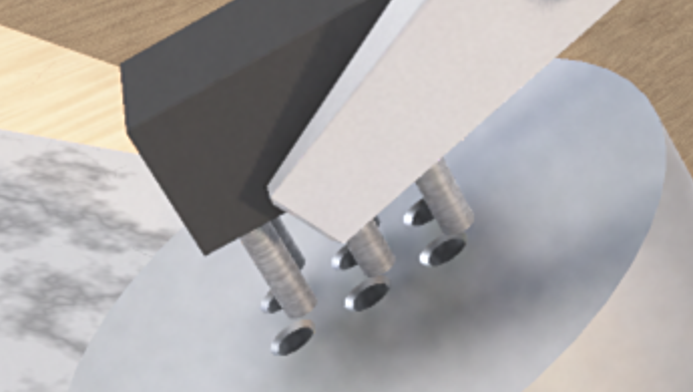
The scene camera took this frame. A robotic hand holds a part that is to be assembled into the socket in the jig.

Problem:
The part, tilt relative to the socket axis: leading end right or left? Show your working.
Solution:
Leading end at (372, 246)
30 mm back along its center line: (270, 70)
If it were straight, that would be at (259, 78)
The difference has a component of 13.3 px right
At about 7.66 px/mm, that's 13.3 / 7.66 = 1.7 mm
Its tail end leans asin(1.7 / 30) = 3° that way, so its leading end points left
=> Left
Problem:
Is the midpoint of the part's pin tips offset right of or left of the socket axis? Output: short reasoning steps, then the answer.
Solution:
Leading end at (372, 246), socket at (360, 272)
Gap along the axis ≈ 2.2 mm
Pushed straight in, it lands at (380, 258)
Its miss has a component of 24.4 px right
Scale that way ≈ 7.2 px/mm
Offset = 24.4 / 7.2 = 3.4 mm
=> Right
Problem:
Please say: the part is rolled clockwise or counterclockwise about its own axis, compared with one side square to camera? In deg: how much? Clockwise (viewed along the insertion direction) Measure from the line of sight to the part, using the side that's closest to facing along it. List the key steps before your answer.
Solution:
Across its leading end, its midline runs from (286, 292) to (460, 200)
Square to the camera, that would run from (287, 296) to (458, 197)
So it's rolled about 4° clockwise
=> Clockwise, 4°
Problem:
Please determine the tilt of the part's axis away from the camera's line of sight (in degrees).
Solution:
63°
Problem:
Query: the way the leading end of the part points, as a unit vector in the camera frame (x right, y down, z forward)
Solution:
[0.47, 0.77, 0.43]
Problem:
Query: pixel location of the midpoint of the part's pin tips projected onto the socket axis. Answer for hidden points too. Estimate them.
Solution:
(352, 261)
